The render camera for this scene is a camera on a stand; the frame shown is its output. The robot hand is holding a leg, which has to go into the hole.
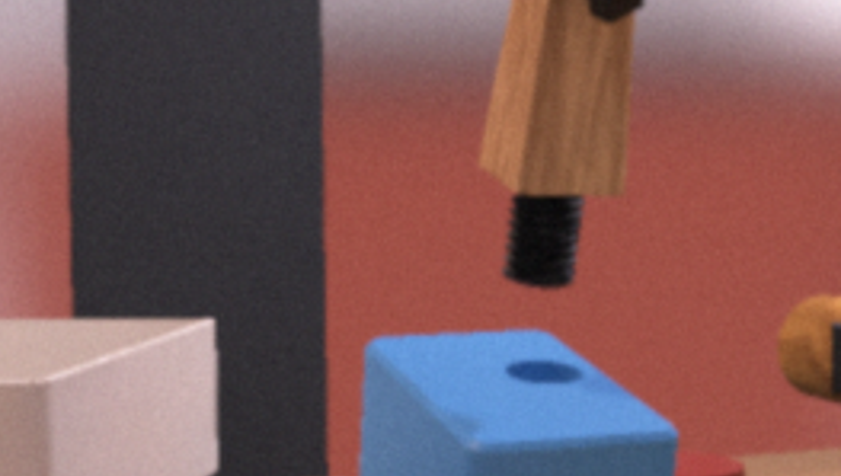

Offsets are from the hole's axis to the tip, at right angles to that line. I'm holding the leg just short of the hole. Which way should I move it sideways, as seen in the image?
Right.

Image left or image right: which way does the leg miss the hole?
Image left

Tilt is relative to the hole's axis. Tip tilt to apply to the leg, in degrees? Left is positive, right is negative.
-4°

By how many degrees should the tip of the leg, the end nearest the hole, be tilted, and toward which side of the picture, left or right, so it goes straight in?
4° to the right
